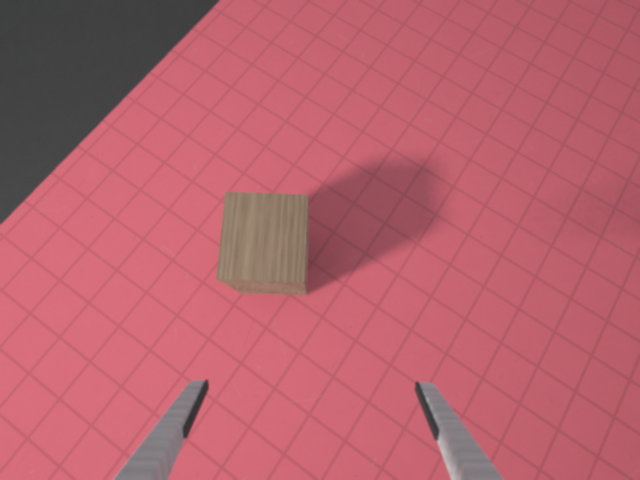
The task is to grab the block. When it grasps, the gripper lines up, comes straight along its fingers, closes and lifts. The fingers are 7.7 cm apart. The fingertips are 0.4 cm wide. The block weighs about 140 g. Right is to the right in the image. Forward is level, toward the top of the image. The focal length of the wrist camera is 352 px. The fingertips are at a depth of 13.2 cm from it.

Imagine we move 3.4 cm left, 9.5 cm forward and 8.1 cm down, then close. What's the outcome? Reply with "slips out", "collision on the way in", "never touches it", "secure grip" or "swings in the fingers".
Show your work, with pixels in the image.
Open fingertips: (203, 214) and (319, 216)
Their height above the table: 6.8 cm
Way in: clear.
The fingers overlap it by 1.1 cm from their tips.
Width at the pads: 5.3 cm
Once gripped, the pads press on it head-on.
Weight: about 140 g
Center of mass: (270, 249)
The pads can hold that.
Answer: secure grip
